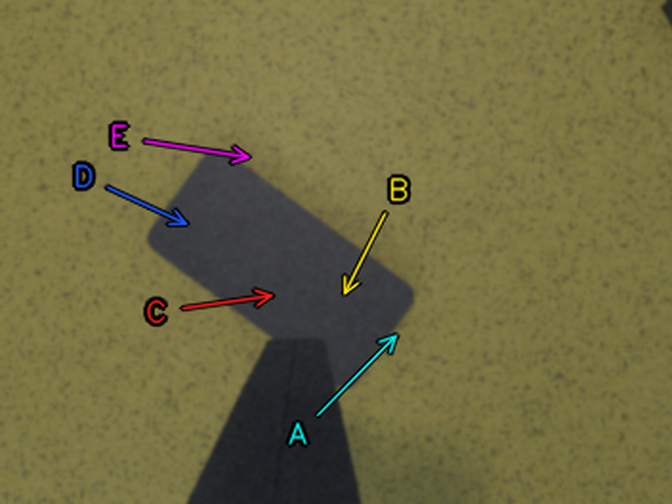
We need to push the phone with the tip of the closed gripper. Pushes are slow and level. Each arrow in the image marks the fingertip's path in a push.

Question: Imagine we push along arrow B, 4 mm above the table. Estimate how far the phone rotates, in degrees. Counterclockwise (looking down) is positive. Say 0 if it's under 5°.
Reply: -22
